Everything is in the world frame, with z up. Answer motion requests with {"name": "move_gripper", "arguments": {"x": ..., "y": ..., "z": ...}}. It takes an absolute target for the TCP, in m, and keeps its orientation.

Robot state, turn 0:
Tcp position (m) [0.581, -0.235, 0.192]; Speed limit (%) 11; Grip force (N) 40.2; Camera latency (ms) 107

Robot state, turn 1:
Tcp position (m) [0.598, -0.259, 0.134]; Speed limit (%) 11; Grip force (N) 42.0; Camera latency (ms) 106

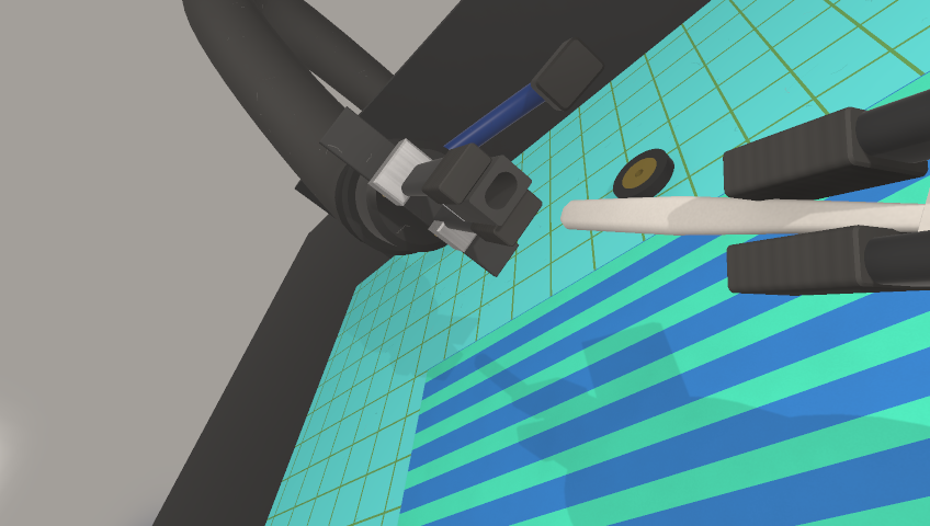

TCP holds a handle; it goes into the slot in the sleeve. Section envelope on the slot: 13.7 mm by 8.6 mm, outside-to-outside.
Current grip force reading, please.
42.0 N

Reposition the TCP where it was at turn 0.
{"name": "move_gripper", "arguments": {"x": 0.581, "y": -0.235, "z": 0.192}}
